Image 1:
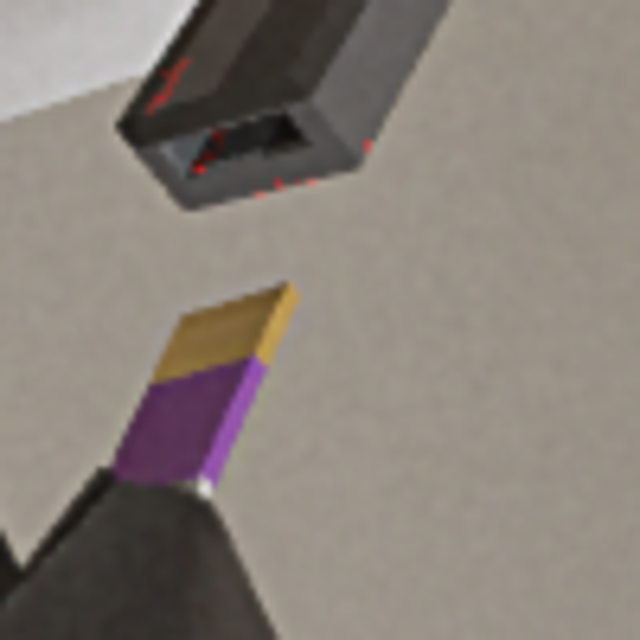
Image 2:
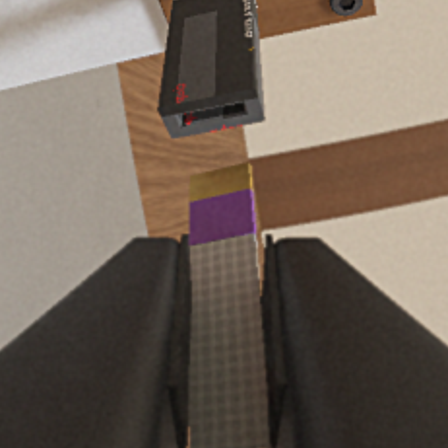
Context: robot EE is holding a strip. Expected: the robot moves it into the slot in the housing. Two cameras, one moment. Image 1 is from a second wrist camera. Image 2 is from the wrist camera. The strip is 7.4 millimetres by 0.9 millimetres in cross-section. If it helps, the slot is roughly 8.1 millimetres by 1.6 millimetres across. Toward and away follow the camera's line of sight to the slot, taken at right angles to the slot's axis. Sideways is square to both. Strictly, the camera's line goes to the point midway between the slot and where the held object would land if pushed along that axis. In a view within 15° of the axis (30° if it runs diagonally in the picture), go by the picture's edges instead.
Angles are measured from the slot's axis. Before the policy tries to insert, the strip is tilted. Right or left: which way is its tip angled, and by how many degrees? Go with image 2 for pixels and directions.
Left, 1.9 degrees
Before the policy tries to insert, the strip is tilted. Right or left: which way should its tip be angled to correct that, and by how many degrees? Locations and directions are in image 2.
Right, 1.9 degrees
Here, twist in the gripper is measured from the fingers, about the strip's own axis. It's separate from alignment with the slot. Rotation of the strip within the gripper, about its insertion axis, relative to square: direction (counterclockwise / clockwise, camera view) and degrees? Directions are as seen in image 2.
counterclockwise, 18.0°
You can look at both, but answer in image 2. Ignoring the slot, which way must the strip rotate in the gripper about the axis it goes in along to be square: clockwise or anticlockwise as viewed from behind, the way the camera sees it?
clockwise
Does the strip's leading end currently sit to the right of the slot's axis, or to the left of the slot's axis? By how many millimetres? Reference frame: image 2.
Right, 1.1 mm
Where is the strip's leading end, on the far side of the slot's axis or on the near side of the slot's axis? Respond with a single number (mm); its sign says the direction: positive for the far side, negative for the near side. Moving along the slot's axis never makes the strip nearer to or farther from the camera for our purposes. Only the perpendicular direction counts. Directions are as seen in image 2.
4.2
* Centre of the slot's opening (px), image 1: (232, 146)
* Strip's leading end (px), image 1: (240, 305)
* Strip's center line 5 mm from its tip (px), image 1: (196, 396)
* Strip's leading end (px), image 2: (219, 171)
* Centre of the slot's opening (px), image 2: (211, 114)
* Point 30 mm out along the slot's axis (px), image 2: (205, 354)
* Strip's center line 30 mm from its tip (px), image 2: (229, 422)
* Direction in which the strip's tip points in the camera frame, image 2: [-0.03, -0.65, 0.76]
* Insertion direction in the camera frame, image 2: [0.00, -0.66, 0.75]
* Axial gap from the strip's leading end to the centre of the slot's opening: 5.3 mm
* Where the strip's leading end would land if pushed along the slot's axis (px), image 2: (220, 138)
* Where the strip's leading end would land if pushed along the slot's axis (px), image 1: (287, 215)
